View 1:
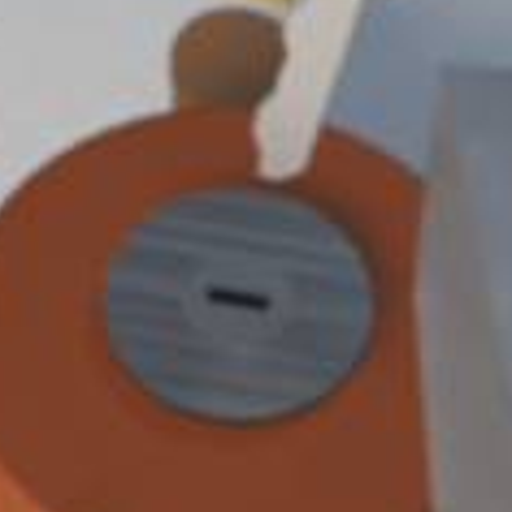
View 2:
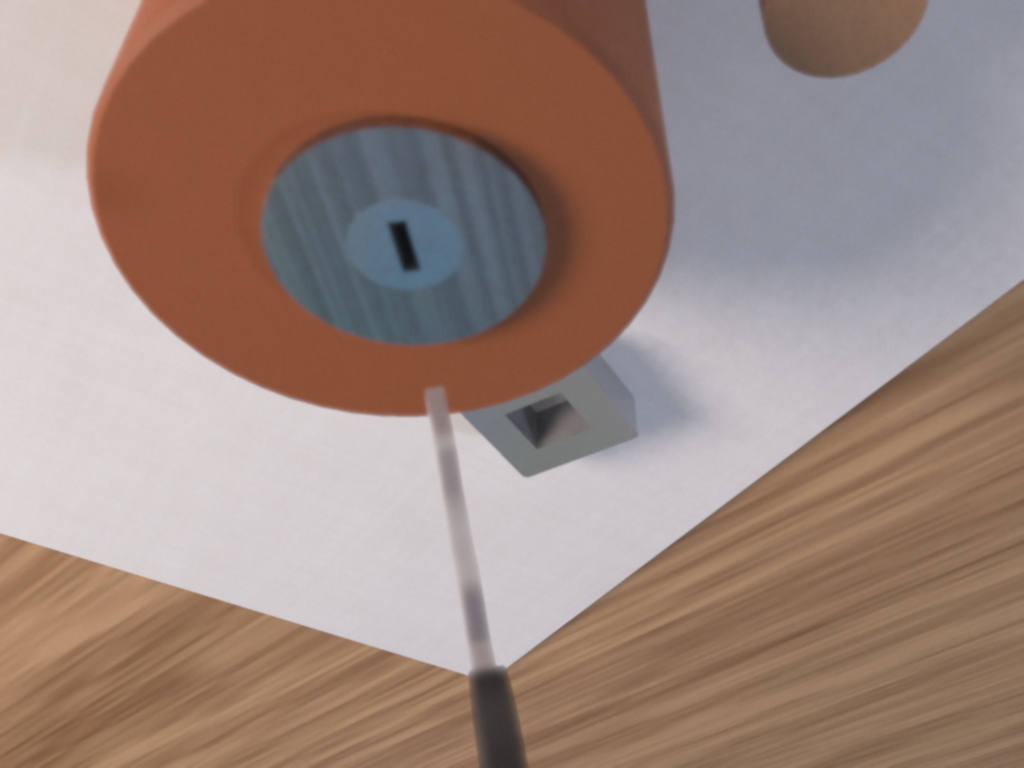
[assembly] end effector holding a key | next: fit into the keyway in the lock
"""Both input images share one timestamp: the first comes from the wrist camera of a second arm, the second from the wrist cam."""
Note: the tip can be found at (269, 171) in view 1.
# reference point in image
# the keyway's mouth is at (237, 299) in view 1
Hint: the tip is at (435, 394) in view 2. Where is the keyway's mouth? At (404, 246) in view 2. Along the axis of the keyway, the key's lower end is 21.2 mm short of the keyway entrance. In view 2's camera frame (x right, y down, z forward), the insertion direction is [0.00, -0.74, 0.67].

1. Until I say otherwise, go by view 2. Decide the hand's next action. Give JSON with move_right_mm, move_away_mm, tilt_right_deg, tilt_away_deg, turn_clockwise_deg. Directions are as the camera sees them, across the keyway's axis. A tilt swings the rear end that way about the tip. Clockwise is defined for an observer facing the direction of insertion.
{"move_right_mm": -4.6, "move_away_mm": -0.7, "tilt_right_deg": -11, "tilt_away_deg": -5, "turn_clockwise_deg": -10}
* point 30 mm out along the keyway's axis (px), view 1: (249, 152)
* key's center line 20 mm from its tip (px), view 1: (310, 46)
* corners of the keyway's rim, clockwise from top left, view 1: (208, 286), (270, 296), (267, 312), (205, 301)
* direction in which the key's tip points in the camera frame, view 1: [-0.21, 0.71, 0.67]
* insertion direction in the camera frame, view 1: [-0.04, 0.63, 0.78]
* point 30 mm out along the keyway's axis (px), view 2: (382, 455)
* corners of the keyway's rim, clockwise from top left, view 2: (386, 222), (405, 219), (421, 269), (403, 272)
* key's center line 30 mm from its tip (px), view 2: (485, 676)
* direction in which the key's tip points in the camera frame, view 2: [-0.18, -0.80, 0.57]
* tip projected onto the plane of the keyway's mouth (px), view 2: (444, 254)
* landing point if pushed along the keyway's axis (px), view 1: (260, 272)
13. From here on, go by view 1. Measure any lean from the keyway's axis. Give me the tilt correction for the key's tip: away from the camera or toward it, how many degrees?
Away from the camera, 9°
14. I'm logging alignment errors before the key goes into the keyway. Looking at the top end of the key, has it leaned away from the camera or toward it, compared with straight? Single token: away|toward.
away
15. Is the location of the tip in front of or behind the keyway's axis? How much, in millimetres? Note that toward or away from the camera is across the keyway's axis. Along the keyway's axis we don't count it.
behind, 3.9 mm
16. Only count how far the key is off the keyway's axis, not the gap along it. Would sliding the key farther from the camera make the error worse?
Yes
